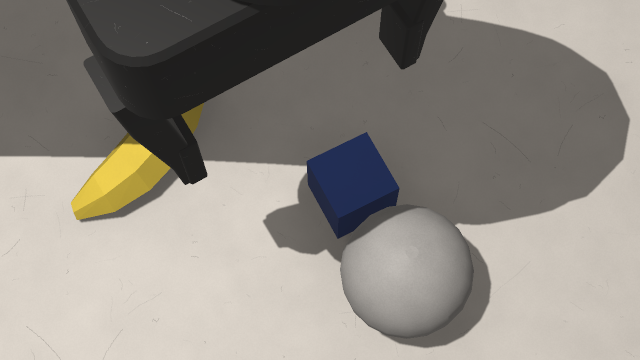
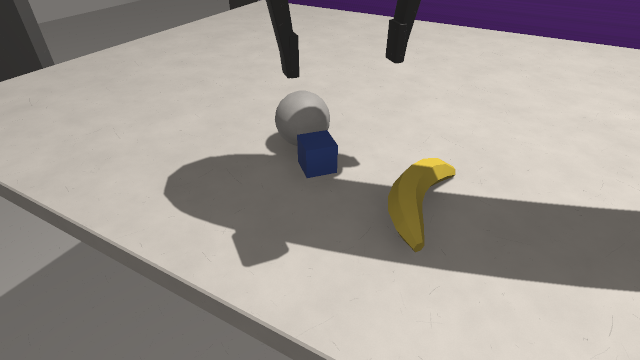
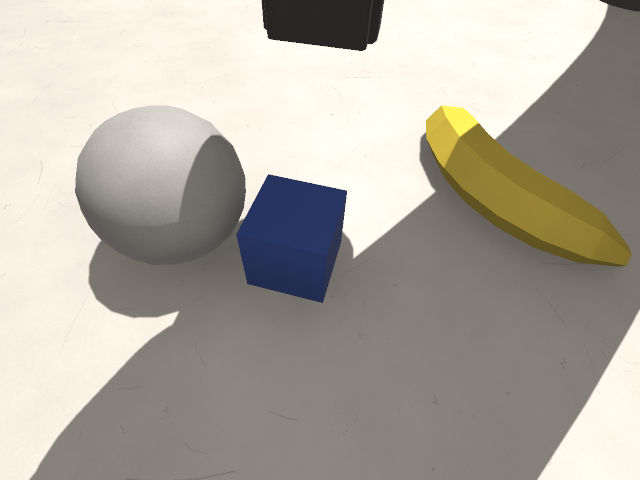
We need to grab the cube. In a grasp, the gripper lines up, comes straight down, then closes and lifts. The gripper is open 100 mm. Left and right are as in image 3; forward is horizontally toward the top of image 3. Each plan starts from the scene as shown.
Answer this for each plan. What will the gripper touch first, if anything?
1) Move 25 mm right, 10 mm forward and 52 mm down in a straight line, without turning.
Nothing
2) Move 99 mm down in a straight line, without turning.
Nothing
